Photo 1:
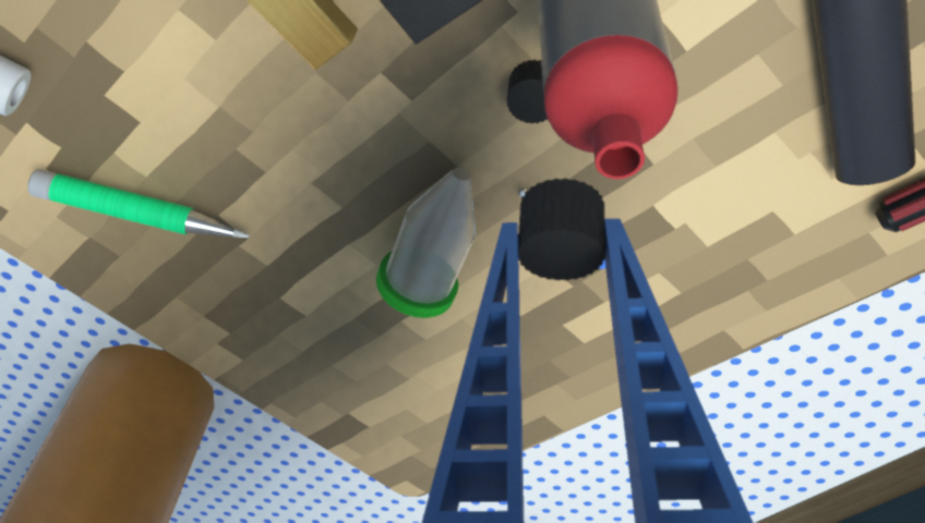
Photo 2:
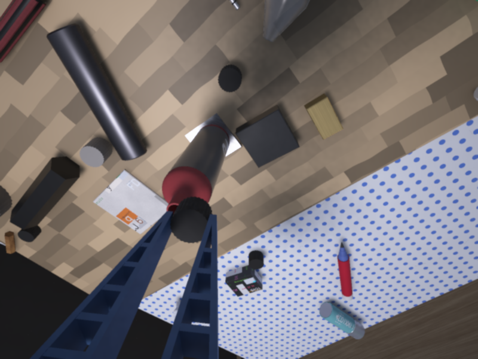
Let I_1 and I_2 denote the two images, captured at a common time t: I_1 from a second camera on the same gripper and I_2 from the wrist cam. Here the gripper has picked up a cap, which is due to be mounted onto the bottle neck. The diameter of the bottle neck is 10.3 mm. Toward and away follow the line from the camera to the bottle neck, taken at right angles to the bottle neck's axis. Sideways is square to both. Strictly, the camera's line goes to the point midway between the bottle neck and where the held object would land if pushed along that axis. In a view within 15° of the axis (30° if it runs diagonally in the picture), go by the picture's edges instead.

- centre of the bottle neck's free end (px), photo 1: x=619, y=161
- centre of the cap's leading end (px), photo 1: x=562, y=205
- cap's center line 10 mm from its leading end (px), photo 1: x=561, y=244
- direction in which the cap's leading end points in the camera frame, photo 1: [0.09, -0.81, 0.57]
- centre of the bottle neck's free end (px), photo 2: x=175, y=211
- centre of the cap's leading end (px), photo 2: x=194, y=212
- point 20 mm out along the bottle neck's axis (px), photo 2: x=162, y=235
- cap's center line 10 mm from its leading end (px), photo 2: x=190, y=223
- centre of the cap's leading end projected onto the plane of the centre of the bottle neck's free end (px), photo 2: x=198, y=204
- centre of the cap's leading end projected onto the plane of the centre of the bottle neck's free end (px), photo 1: x=560, y=182
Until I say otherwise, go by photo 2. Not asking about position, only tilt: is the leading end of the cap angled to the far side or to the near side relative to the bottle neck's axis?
far side
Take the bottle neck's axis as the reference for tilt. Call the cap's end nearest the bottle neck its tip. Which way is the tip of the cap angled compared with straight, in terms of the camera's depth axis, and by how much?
Away from the camera, 8°
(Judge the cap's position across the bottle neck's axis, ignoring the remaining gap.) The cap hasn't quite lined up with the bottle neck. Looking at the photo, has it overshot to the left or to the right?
It has overshot to the right.
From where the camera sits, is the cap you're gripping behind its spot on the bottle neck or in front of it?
In front
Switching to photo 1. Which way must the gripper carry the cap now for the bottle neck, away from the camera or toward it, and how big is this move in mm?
Toward the camera, 3.8 mm.
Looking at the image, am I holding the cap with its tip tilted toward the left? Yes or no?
No
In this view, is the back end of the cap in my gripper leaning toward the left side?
Yes
